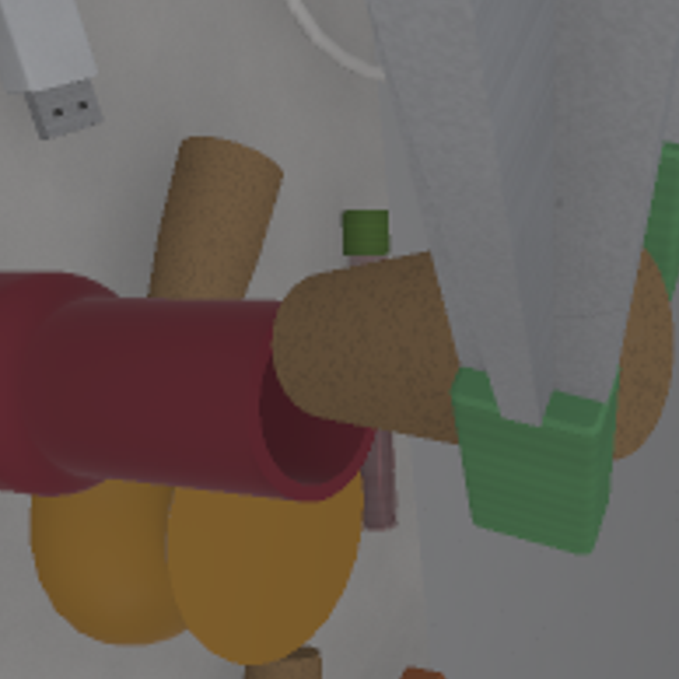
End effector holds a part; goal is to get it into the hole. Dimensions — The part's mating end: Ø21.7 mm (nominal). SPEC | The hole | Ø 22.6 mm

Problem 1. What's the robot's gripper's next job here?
Tilt the part's tail end 9 deg away from the camera, pivoting on its tip. Shift the part 7.3 mm down in the image and 11.3 mm away from the camera. Then guide it straight in.
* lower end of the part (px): (330, 345)
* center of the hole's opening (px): (318, 402)
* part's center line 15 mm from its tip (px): (420, 345)
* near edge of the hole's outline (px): (259, 400)
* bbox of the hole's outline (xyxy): [259, 318, 370, 484]
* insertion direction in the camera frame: [-0.89, -0.06, 0.45]
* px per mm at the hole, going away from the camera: 4.9
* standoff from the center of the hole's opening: 10.9 mm
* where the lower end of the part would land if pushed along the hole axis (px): (262, 343)
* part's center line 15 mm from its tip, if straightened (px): (433, 349)
